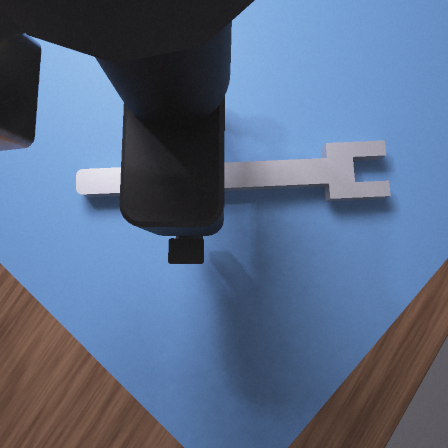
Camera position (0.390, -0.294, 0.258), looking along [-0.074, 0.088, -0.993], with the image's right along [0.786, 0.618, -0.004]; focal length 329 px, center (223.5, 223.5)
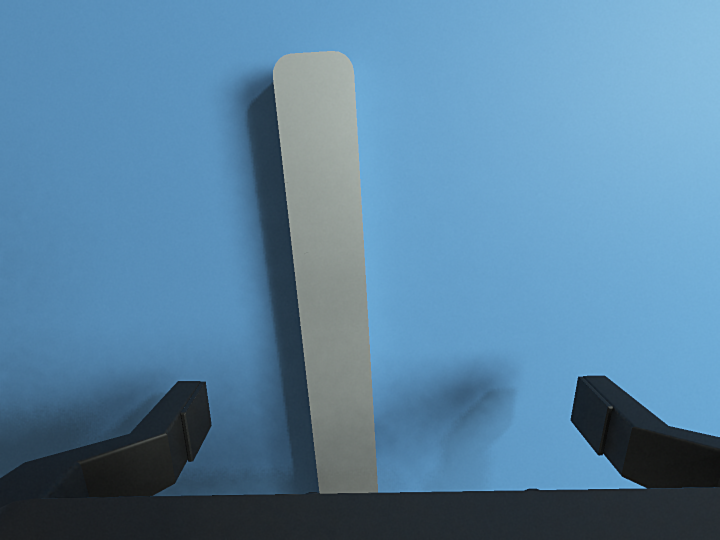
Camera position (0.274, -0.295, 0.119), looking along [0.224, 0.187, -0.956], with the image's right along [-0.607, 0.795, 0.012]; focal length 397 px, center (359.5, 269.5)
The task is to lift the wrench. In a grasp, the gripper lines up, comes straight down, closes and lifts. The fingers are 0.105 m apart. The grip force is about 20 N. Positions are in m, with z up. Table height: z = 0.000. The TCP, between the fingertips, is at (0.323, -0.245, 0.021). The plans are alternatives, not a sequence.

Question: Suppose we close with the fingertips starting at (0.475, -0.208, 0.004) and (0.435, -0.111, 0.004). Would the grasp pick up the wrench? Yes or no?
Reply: No

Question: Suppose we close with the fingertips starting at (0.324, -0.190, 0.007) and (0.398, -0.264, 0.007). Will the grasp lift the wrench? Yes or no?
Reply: Yes

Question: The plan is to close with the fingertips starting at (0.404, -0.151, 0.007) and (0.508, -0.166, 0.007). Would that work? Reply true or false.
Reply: false

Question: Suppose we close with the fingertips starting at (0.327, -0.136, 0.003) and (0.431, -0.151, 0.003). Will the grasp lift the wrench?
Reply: No.

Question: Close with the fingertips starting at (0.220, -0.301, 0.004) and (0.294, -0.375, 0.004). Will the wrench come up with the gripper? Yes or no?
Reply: No

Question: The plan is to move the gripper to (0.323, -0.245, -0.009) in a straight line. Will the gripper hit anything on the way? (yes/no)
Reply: yes

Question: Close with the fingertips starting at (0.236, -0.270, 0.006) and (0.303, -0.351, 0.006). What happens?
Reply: It swings in the fingers, since they grip too far from its center of mass.

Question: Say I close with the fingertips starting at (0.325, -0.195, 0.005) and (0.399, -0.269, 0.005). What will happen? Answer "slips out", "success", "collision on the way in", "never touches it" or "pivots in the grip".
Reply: success
